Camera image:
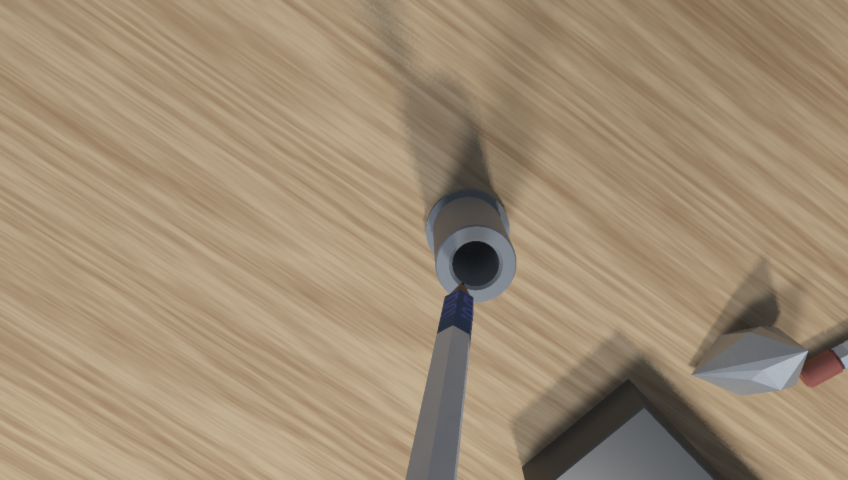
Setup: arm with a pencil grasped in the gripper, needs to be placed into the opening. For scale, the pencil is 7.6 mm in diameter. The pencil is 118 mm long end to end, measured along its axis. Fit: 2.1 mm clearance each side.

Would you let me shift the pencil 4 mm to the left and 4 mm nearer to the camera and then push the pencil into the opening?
No. That move goes the wrong way. Swing the pencil's back end 6 degrees to the right, pivoting on its leading end. Move the pencil 4 mm to the right and 4 mm nearer to the camera. Then slide it straight in.
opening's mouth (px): [475, 264]
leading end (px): [462, 283]
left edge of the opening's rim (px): [452, 269]
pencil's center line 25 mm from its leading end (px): [456, 320]
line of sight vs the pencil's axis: 19 degrees
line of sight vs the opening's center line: 17 degrees
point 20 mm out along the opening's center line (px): [482, 290]
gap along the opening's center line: 2 mm
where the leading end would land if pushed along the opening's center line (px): [461, 281]
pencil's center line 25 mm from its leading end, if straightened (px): [468, 320]
